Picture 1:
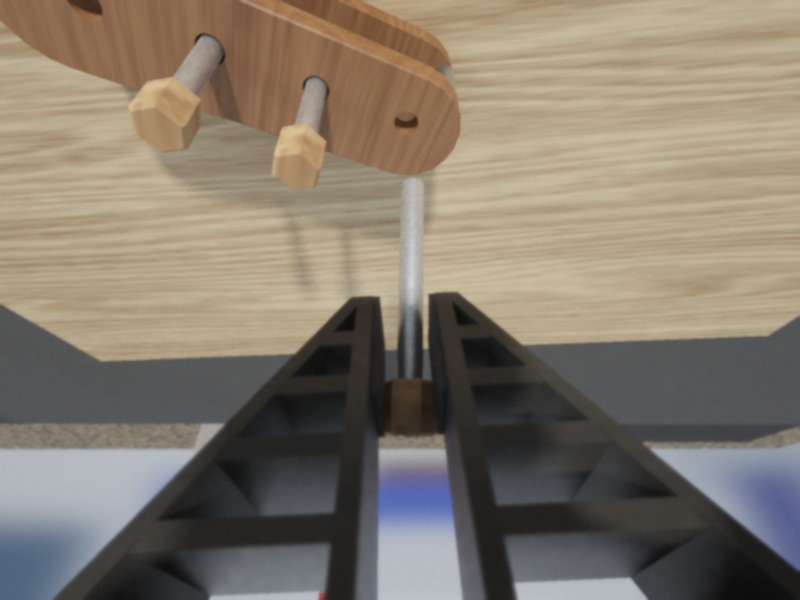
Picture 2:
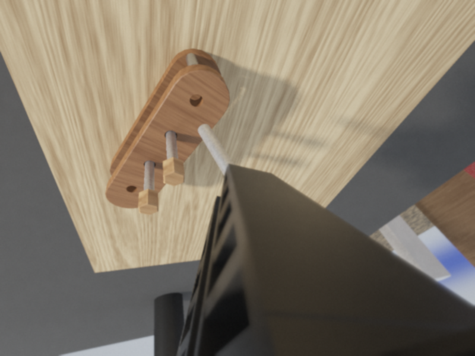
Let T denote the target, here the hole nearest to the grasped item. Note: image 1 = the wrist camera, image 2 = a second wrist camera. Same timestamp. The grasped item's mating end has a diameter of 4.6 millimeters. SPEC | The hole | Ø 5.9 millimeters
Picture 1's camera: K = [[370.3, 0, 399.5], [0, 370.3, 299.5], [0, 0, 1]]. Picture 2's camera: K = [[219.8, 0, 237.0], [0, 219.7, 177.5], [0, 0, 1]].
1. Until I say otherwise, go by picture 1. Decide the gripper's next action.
Swing the grasped item's tail end 2° to the right and 15° toward the viewer, pivoting on its tip. Move the grasped item 1.0 mm to the left. Then guide it straight in.
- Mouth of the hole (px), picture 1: [406, 123]
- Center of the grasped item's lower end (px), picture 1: [412, 185]
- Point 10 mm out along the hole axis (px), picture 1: [406, 148]
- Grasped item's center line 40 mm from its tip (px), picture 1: [409, 381]
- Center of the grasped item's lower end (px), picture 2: [203, 129]
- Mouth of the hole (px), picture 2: [196, 100]
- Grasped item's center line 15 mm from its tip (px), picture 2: [221, 156]
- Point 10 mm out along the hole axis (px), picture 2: [199, 112]
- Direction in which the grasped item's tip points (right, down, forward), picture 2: [-0.46, -0.73, 0.50]
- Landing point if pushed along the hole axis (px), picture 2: [196, 98]
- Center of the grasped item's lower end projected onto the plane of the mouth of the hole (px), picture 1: [410, 122]

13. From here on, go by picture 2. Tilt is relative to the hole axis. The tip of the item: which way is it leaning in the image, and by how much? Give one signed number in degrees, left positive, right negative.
13°

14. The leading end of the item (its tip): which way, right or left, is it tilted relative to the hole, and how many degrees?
Left, 13°
